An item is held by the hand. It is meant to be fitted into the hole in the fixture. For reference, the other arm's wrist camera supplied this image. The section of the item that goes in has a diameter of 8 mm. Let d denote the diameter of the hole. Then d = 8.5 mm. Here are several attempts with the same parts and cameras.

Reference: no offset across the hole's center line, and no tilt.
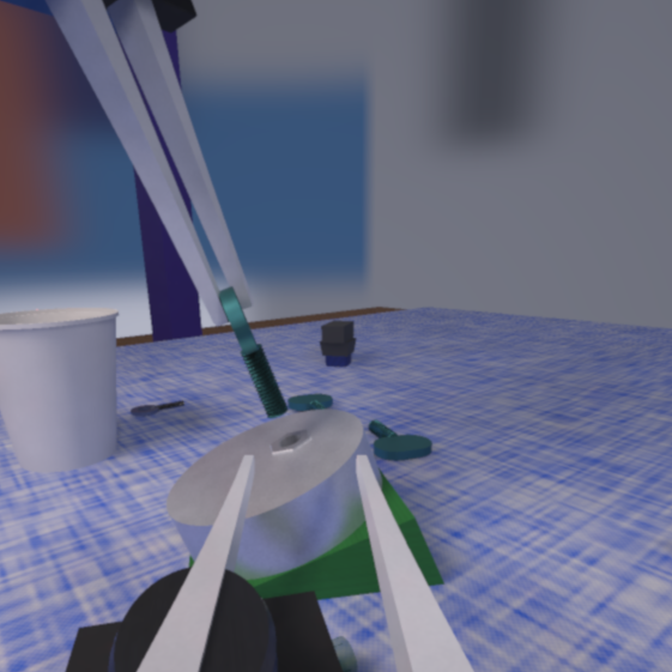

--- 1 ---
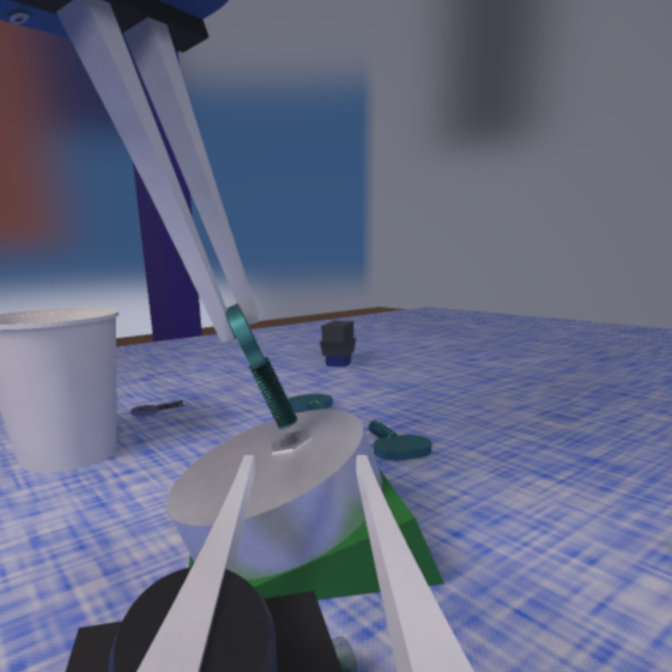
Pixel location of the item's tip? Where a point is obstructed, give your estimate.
[288, 423]

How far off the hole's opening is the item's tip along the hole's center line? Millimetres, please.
5.0 mm

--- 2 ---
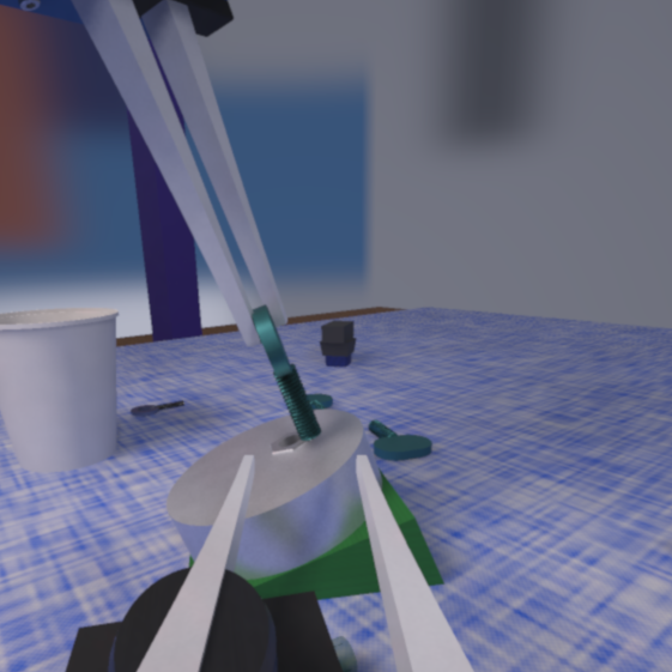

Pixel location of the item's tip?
[311, 435]

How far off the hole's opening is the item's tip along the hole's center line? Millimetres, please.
2.6 mm

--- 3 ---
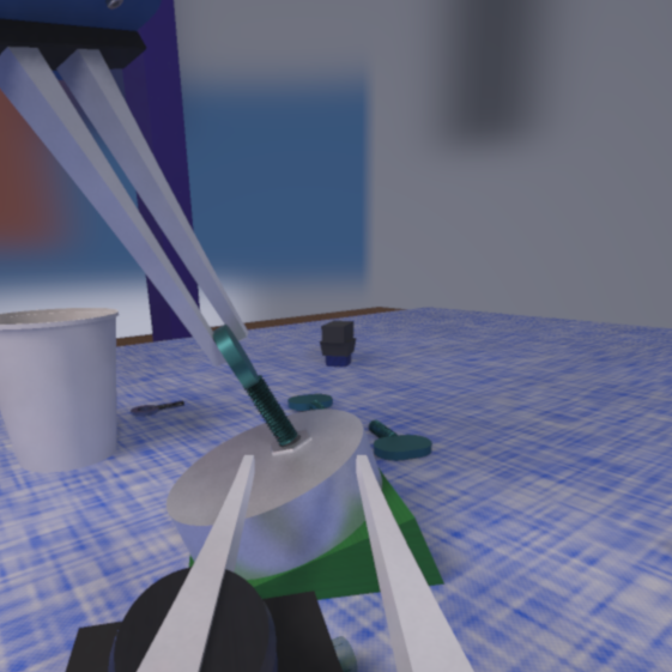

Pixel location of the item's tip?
[288, 439]

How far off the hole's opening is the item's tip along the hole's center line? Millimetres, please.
0.7 mm
